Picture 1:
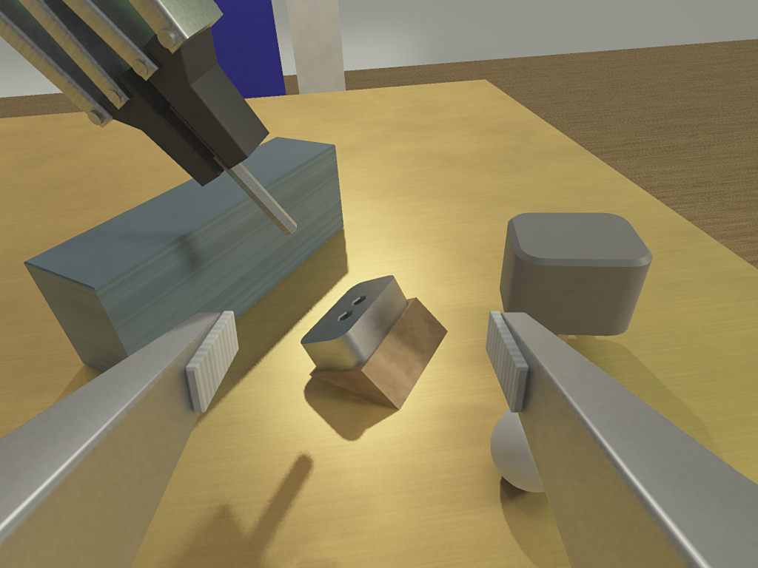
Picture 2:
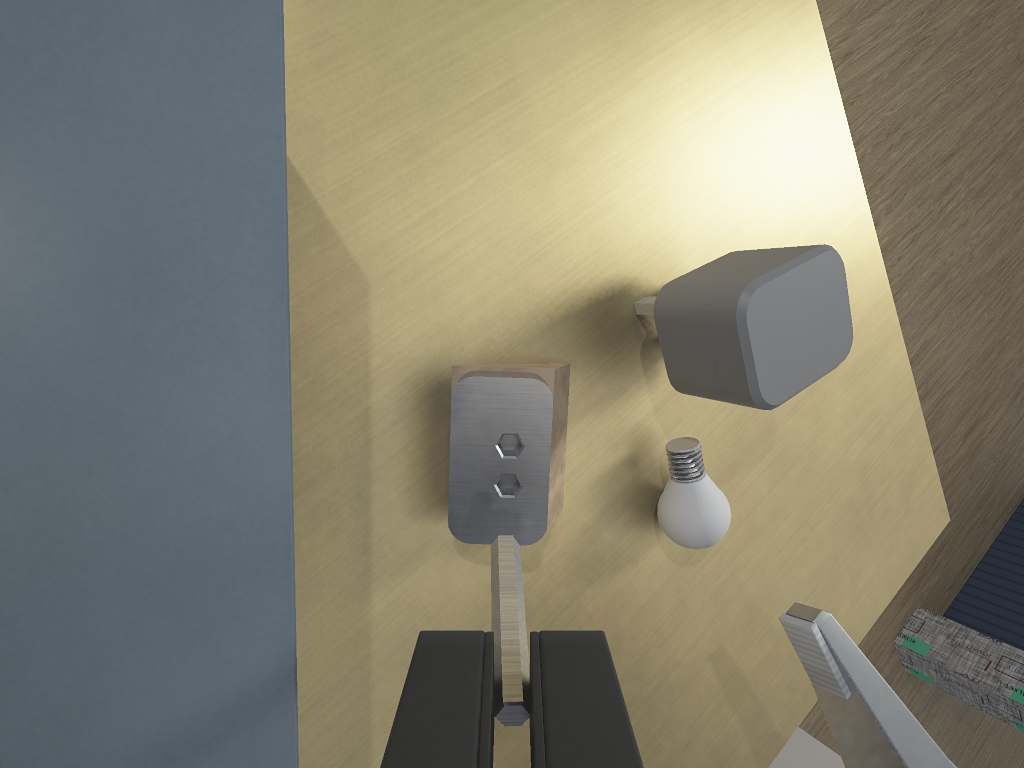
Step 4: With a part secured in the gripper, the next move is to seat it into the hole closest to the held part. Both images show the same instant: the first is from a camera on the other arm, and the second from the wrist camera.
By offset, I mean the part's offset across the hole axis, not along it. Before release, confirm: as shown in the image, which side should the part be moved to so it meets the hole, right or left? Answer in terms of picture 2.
Right
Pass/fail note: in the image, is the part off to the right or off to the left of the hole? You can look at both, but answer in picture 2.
Off to the left
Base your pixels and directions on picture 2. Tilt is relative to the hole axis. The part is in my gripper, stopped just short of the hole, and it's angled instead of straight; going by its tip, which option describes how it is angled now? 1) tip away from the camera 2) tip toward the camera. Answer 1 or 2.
2
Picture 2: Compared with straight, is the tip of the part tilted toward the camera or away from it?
The tip is tilted 17° toward the camera.
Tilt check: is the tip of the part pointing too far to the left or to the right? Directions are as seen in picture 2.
left
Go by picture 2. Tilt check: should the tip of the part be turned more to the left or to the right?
right
